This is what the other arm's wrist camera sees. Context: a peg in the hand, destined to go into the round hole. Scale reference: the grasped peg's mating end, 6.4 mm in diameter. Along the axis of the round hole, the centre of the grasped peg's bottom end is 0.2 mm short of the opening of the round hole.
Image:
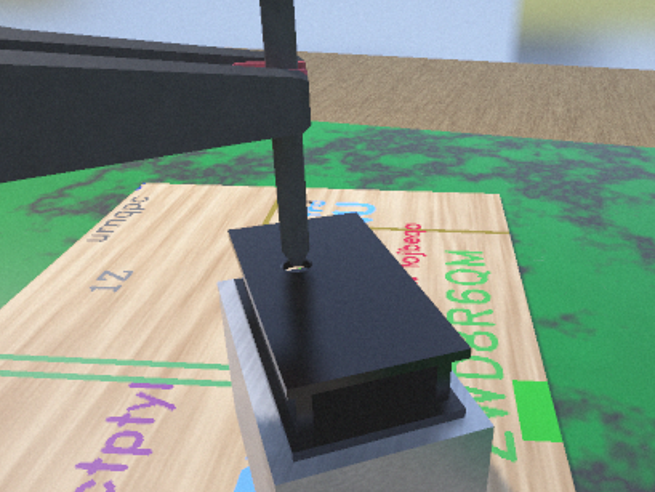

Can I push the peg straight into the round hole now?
Yes. It's lined up and straight, so slide it straight in.
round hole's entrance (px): x=296, y=264
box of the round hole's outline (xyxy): [282, 258, 310, 271]
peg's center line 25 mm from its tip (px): x=288, y=159
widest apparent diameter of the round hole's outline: 29 px
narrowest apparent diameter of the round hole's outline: 13 px
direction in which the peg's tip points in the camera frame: [0.00, 0.87, 0.49]
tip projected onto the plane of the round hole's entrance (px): x=296, y=264
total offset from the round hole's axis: 0.00 cm
